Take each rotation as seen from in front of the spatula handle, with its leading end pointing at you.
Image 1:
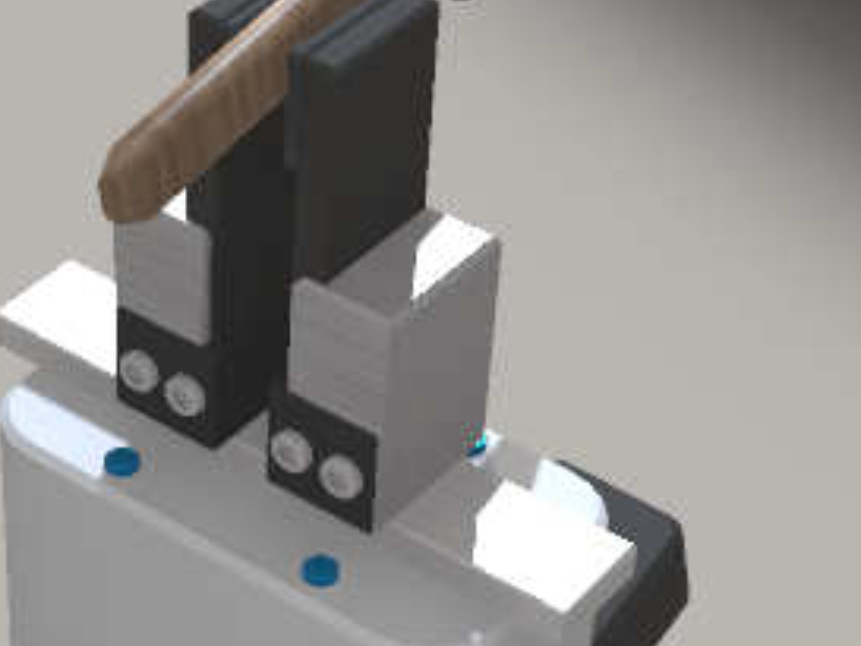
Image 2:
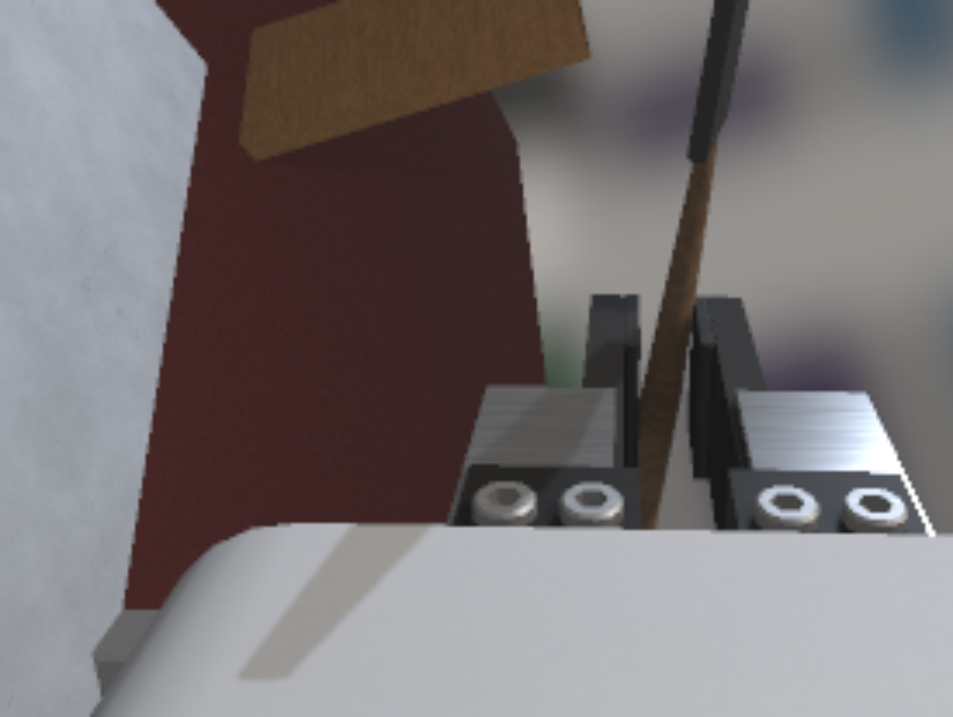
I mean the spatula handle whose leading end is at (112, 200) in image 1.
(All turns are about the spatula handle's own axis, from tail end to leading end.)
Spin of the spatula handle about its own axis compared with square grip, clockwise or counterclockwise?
Counterclockwise
